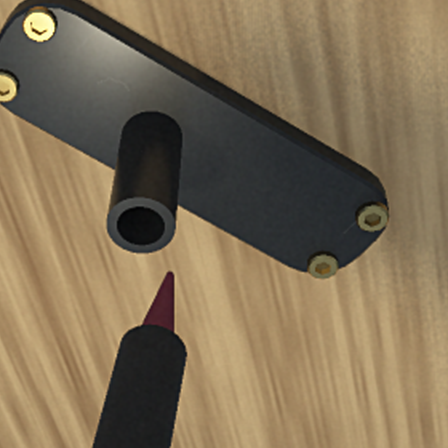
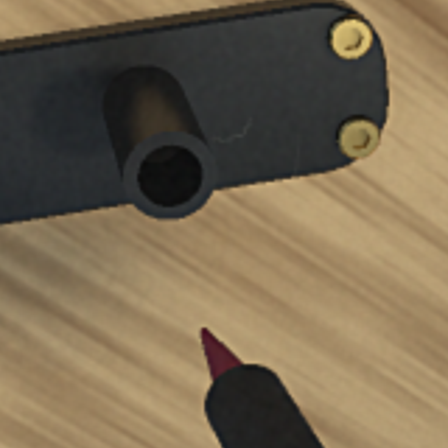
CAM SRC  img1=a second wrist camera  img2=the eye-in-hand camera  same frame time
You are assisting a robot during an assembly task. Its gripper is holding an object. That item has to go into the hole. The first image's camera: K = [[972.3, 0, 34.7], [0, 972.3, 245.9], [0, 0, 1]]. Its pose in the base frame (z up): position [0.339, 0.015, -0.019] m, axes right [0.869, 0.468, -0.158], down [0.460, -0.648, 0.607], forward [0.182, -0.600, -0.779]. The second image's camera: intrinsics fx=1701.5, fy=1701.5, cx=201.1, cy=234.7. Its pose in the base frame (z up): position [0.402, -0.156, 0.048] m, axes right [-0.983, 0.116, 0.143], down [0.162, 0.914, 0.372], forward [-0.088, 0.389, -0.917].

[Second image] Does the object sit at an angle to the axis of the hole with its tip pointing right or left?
left

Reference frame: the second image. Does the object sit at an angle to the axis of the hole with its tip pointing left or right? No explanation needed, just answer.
left

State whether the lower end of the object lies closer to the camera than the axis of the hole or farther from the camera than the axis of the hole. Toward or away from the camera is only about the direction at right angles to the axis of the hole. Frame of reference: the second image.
farther

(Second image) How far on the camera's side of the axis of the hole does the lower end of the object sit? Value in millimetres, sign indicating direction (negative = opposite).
-10.8
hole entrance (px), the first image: [140, 226]
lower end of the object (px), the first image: [170, 274]
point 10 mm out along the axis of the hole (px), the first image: [136, 261]
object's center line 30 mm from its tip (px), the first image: [139, 410]
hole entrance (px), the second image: [170, 176]
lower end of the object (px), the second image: [204, 332]
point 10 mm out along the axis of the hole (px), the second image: [180, 203]
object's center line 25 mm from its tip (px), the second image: [261, 430]
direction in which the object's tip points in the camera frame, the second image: [-0.24, -0.37, 0.90]
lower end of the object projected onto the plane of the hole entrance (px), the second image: [177, 254]
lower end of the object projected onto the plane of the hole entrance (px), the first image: [177, 184]
